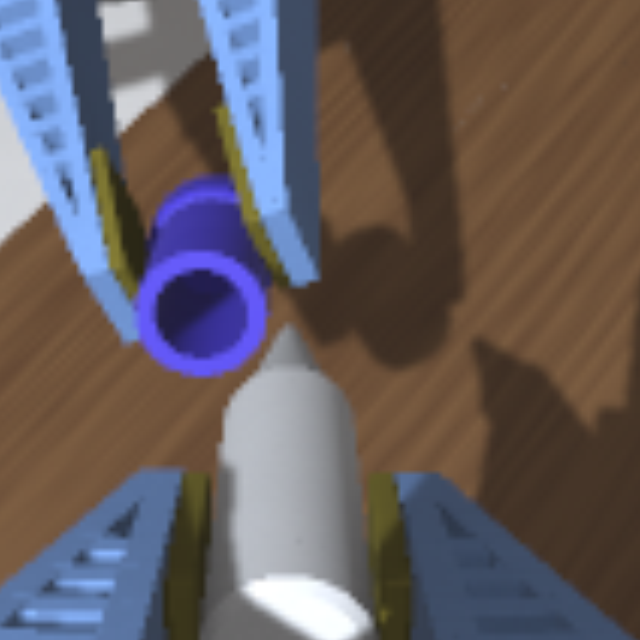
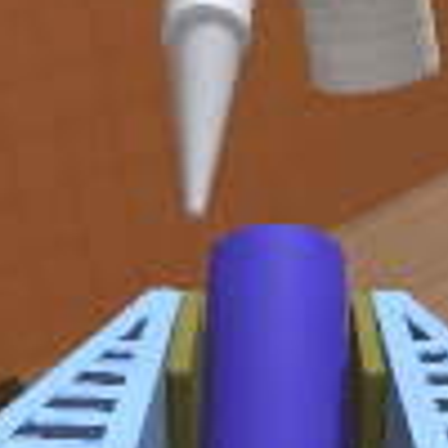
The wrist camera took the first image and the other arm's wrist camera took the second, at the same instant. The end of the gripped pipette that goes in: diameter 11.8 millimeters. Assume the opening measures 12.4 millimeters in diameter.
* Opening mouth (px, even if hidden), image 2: (276, 262)
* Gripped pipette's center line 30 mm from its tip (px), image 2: (204, 53)
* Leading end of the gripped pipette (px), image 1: (289, 334)
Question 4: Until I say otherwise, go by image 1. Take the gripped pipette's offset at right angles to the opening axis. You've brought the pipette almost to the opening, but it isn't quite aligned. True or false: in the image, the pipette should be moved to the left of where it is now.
True
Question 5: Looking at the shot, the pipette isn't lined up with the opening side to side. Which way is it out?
Right
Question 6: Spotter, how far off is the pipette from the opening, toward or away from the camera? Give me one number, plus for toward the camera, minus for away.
+1.3 mm
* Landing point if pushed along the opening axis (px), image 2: (191, 277)
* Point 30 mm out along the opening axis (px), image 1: (186, 384)
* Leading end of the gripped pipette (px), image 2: (194, 215)
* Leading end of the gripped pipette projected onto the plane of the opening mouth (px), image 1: (289, 313)
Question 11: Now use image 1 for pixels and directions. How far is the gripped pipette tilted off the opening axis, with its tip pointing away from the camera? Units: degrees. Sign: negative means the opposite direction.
-1
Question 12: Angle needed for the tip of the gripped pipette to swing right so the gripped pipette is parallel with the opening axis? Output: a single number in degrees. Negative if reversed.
0
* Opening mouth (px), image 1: (200, 314)
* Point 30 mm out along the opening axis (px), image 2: (277, 85)
